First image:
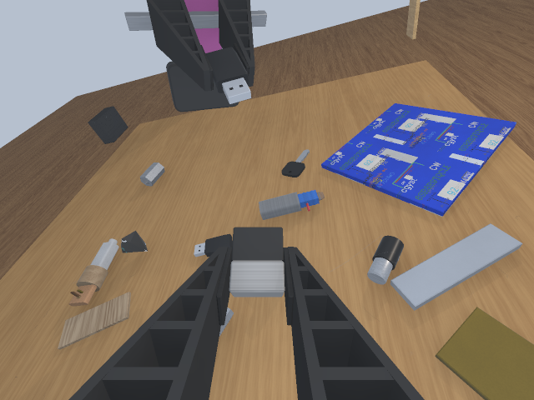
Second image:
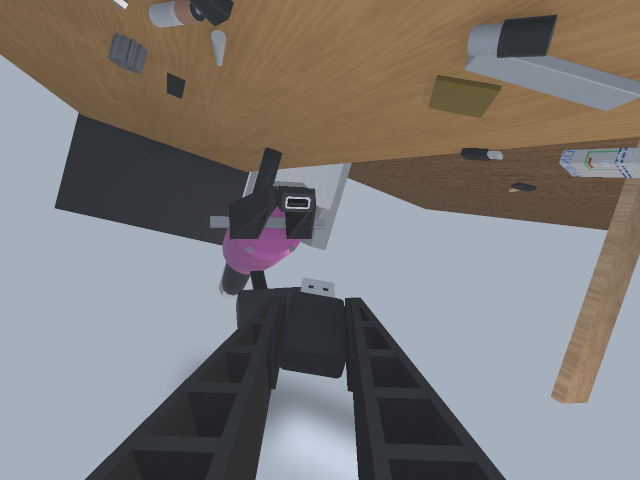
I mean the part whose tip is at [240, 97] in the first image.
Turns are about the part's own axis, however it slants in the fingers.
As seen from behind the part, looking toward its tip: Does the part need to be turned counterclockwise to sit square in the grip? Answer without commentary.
Yes
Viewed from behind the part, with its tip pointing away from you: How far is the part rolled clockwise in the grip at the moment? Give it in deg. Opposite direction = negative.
11
